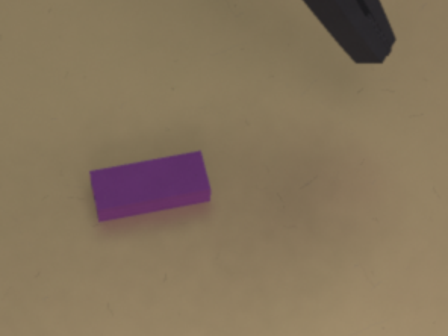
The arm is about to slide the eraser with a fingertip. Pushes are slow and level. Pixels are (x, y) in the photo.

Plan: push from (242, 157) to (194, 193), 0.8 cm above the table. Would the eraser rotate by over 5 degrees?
Yes.
